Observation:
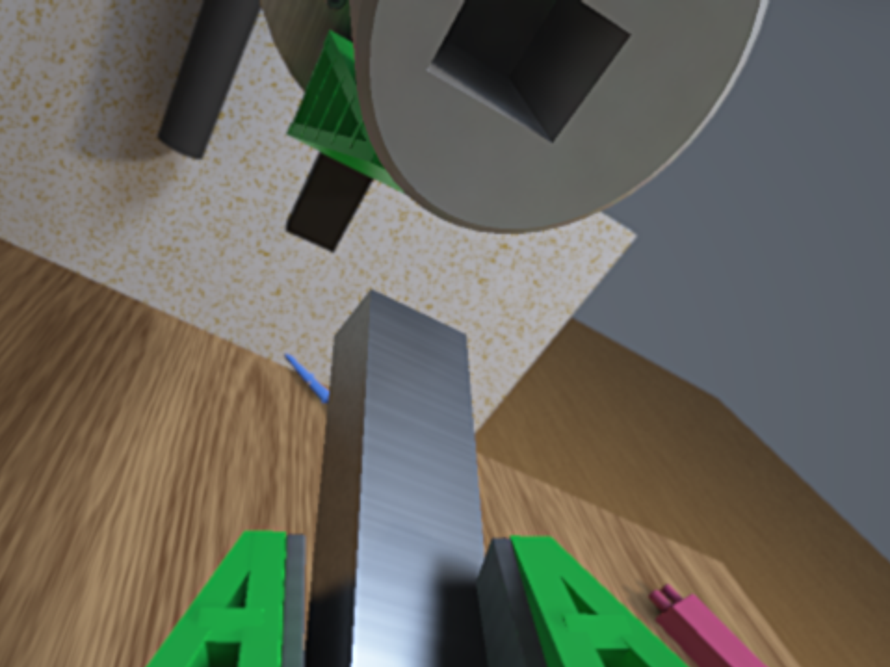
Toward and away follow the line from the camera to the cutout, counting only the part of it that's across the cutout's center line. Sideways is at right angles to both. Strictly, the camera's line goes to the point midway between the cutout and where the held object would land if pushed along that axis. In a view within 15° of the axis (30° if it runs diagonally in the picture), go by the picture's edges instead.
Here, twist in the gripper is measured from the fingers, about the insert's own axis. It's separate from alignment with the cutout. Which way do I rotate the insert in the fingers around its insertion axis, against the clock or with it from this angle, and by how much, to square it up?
Against the clock, 26°

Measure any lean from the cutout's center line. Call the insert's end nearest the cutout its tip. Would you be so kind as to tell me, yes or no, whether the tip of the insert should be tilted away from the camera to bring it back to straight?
Yes

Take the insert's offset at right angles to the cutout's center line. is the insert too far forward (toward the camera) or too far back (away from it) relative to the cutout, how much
too far back, 23.6 mm

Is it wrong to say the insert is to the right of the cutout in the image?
Yes

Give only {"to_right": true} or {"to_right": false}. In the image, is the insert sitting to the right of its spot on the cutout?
{"to_right": false}

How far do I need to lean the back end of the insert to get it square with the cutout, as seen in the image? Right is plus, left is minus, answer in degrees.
7°

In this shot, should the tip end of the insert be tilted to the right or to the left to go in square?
It should be tilted to the left.

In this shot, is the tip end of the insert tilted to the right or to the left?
It's tilted to the right.

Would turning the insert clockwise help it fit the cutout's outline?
No.

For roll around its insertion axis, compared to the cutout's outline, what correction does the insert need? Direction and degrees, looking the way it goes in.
Counterclockwise 2°

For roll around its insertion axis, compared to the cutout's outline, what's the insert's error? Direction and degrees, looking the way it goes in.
Clockwise 2°
